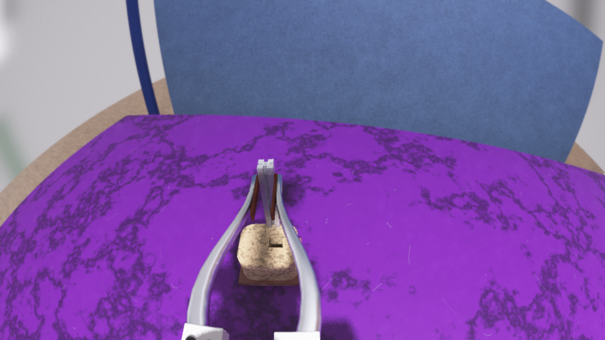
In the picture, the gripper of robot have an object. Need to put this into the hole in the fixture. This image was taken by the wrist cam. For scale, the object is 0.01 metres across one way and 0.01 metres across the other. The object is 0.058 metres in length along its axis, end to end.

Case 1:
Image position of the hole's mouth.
[275, 241]
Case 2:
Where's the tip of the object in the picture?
[273, 222]
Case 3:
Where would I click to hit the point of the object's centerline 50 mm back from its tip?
[266, 173]
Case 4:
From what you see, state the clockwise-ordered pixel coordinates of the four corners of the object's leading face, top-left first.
[268, 218], [280, 218], [279, 227], [267, 227]
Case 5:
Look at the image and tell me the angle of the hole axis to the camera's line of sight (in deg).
37°
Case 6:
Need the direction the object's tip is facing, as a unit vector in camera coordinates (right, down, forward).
[0.02, 0.80, 0.59]
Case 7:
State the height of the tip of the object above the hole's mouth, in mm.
11.7 mm
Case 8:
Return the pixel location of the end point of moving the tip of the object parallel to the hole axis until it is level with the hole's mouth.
[275, 231]
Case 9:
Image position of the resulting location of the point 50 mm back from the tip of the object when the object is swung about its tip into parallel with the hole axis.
[266, 173]
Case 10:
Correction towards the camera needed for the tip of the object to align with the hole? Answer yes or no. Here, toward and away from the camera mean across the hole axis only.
yes
